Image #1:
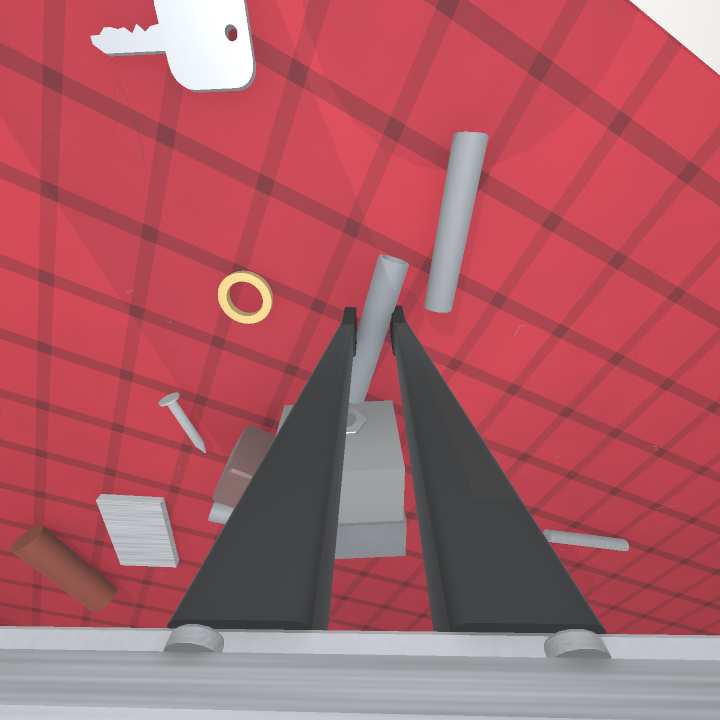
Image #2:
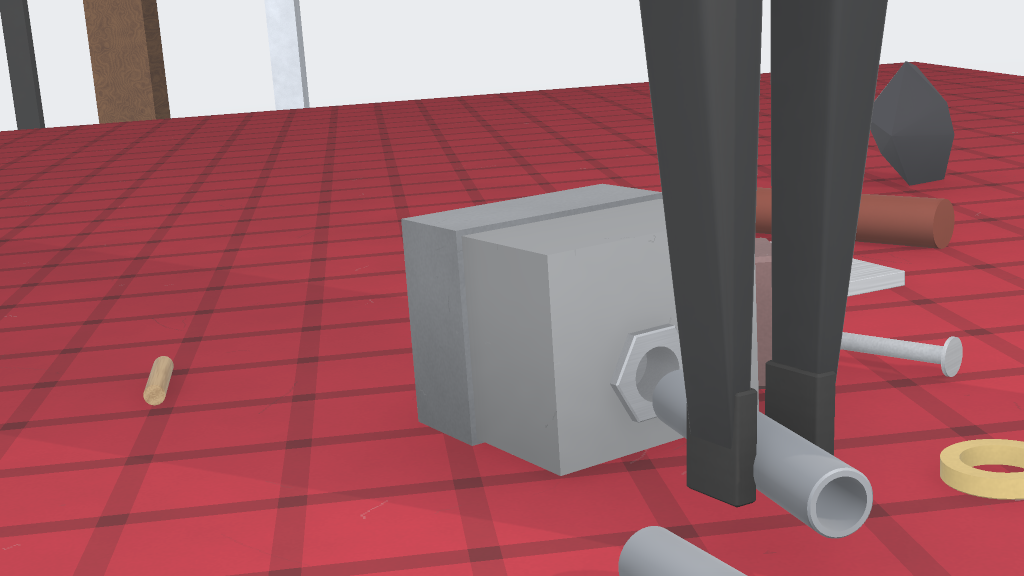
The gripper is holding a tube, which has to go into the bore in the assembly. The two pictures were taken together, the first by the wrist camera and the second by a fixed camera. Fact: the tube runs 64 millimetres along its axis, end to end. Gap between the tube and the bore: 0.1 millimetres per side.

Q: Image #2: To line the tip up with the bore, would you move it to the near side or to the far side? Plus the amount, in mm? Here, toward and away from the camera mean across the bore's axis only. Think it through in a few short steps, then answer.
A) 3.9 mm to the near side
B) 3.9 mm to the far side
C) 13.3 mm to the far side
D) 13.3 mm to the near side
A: Image #2: tip at (679, 397), bore at (657, 374)
Image #1: tip at (352, 395), bore at (343, 419)
Let g be the gap along the axis, d the offset away from image #2's camera, and s the offset downward in image #2
s ≈ 3.3 mm
In image #2 it looks 5.6 mm out along the axis: 0.67 g + 0.74 d - 0.01 s = 5.6
In image #1 it looks 5.0 mm across the axis (right is positive): -0.87 d + 0.5 s = 5.0
Solving: g = 12.7 mm, d = -3.9 mm
=> B
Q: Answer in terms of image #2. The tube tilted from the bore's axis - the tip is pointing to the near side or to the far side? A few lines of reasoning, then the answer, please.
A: Tip at (679, 397)
50 mm back along its center line: (798, 475)
If it were straight, that would be at (867, 459)
The difference has a component of 50.6 px to the near side
At about 3.8 px/mm, that's 50.6 / 3.8 = 13.3 mm
Its tail end leans asin(13.3 / 50) = 15° that way, so its tip points to the far side
=> far side
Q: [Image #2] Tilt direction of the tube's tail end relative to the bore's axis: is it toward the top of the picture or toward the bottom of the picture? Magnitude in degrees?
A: down, 7°
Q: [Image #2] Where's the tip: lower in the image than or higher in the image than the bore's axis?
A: lower
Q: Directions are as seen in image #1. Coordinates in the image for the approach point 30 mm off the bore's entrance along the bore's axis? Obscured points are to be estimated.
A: (339, 365)
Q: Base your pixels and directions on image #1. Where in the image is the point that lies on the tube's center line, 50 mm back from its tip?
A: (383, 294)
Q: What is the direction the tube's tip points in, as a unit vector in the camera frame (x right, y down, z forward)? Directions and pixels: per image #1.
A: [-0.26, 0.85, 0.46]
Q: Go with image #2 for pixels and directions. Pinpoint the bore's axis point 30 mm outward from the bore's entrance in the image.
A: (756, 405)
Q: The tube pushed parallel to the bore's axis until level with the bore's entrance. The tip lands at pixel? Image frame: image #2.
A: (640, 385)
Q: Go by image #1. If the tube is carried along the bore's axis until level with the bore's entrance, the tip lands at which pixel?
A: (353, 417)
